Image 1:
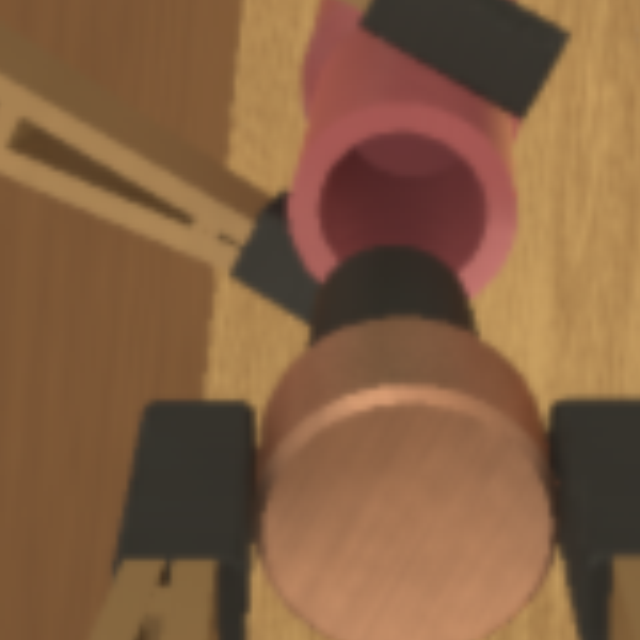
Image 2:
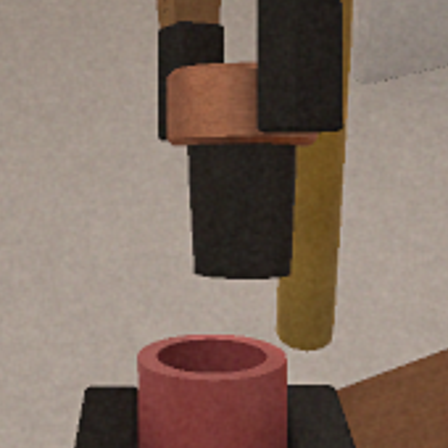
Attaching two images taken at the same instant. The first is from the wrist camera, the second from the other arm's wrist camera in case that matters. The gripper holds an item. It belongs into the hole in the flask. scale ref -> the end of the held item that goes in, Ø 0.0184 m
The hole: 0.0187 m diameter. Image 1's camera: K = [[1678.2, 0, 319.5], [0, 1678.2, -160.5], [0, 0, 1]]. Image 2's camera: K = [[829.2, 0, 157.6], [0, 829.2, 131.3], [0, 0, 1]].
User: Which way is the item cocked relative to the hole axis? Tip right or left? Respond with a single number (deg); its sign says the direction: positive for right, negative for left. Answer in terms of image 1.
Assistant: -5
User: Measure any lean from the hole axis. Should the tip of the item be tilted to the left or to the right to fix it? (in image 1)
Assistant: The tip should be tilted to the right.
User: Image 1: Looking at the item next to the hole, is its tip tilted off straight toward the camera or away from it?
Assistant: Its tip is tilted off toward the camera.
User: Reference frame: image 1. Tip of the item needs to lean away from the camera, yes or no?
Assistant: Yes
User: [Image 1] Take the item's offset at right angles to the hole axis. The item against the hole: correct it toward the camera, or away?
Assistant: toward the camera
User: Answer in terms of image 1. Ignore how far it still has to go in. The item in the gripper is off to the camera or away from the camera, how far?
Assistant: Away from the camera, 5.8 mm.
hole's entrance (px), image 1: x=402, y=212
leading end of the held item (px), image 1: x=392, y=317
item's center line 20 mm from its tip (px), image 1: x=400, y=429
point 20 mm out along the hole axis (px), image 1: x=395, y=293
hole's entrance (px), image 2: x=211, y=355
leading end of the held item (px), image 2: x=242, y=273
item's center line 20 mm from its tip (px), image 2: x=241, y=156
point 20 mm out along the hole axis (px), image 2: x=210, y=237
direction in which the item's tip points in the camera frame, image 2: [0.00, 1.00, -0.05]
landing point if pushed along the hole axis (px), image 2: x=242, y=351
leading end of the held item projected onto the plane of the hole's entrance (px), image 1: x=397, y=261
